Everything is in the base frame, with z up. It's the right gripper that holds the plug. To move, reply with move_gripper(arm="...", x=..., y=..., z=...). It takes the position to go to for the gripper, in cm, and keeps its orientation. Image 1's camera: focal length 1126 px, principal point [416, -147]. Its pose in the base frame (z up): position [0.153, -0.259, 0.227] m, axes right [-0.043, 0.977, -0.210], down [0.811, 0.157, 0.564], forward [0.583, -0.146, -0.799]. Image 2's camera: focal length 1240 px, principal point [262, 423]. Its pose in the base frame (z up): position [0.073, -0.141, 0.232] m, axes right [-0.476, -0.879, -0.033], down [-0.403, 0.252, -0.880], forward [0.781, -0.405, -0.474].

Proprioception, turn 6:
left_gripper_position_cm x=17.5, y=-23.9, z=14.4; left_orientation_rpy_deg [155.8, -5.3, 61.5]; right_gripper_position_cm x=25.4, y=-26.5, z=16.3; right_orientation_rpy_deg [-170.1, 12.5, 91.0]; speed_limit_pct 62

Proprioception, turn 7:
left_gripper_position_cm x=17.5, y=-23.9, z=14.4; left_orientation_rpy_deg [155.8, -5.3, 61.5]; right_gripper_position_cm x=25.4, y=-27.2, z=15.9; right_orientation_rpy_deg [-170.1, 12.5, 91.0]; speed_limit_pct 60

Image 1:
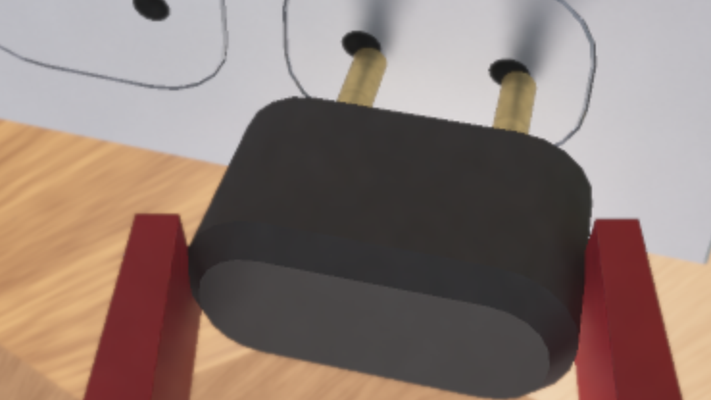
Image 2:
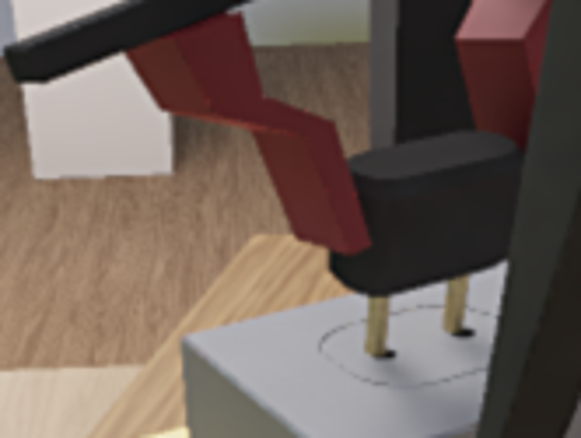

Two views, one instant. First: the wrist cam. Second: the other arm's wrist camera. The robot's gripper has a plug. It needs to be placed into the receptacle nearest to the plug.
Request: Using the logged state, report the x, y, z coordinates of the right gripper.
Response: x=25.4, y=-27.2, z=15.9

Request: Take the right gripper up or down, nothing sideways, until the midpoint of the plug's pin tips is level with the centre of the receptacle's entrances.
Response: move_gripper(arm="right", x=25.4, y=-27.2, z=15.9)

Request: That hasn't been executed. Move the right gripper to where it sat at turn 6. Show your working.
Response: Now at x=25.4, y=-27.2, z=15.9
Move by x=0.0, y=0.7, z=0.4
x: 25.4 + 0.0 = 25.4
y: -27.2 + 0.7 = -26.5
z: 15.9 + 0.4 = 16.3
Answer: move_gripper(arm="right", x=25.4, y=-26.5, z=16.3)

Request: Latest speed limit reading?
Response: 60%
